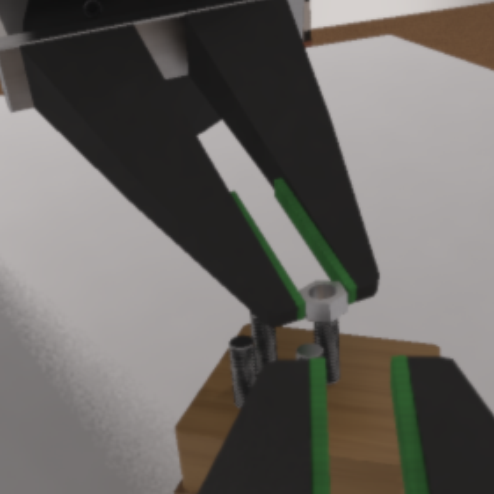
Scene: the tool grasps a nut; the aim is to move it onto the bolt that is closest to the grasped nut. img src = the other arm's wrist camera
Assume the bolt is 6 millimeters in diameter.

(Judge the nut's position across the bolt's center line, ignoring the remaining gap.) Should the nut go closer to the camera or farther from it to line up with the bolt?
Farther
